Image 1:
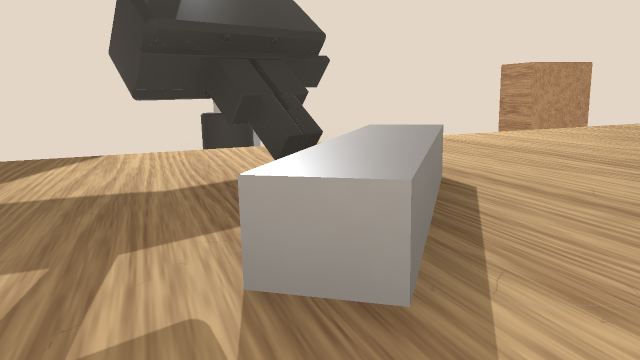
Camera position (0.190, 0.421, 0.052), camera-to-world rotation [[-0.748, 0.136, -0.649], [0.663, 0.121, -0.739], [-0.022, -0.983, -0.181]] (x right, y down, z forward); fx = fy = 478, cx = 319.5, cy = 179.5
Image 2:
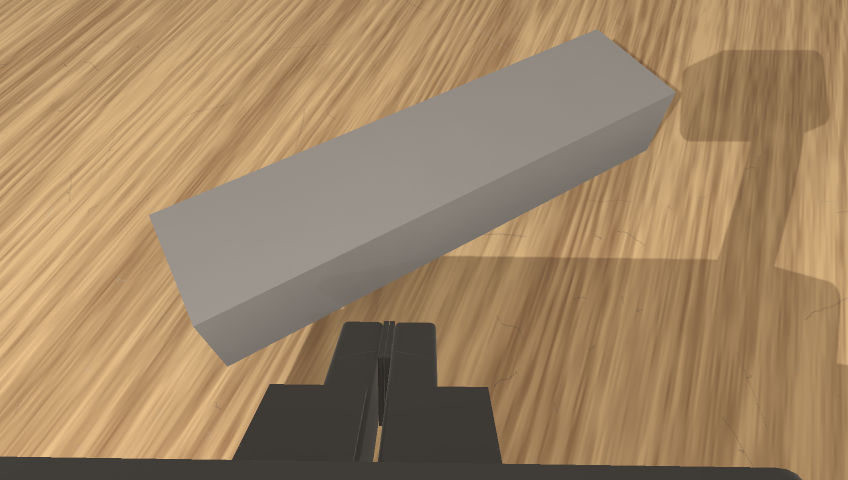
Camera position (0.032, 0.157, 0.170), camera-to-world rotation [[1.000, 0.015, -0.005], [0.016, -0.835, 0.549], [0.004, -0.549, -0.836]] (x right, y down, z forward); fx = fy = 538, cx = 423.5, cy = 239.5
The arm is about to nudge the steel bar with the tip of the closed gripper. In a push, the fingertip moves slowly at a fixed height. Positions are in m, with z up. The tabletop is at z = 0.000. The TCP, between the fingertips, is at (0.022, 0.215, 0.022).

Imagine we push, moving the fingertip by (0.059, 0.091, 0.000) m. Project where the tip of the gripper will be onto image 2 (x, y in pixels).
(557, 128)

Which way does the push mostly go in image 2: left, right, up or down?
up

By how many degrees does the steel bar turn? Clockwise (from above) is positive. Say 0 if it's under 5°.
-11

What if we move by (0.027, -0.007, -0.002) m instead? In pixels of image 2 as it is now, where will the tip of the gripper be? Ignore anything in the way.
(485, 381)
